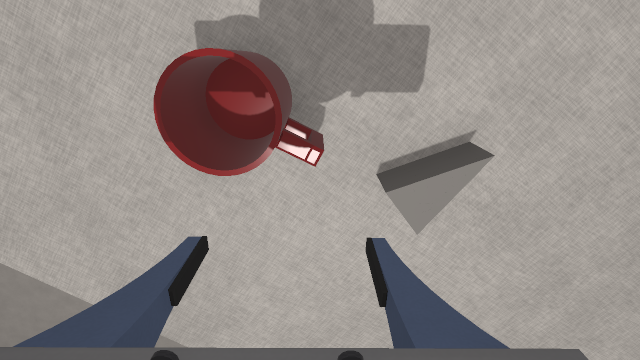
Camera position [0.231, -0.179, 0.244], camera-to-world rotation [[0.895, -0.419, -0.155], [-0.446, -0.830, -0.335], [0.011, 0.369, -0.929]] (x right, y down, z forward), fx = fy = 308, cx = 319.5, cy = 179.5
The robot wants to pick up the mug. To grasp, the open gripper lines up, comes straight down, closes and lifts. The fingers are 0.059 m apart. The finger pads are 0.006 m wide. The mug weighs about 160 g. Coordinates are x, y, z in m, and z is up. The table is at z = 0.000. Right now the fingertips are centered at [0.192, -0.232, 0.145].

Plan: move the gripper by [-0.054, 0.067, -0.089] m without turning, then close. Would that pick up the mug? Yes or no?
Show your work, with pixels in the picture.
Open fingertips: [117, 109] and [217, 110]
Their height above the table: 0.056 m
Way in: clear.
The fingers overlap it by 0.020 m from their tips.
Width at the pads: 0.003 m
Once gripped, the pads press on it head-on.
Weight: about 160 g
Center of mass: [246, 109], 0.038 m horizontally from the middle of where it's gripped
The pads can hold that.
Answer: Yes
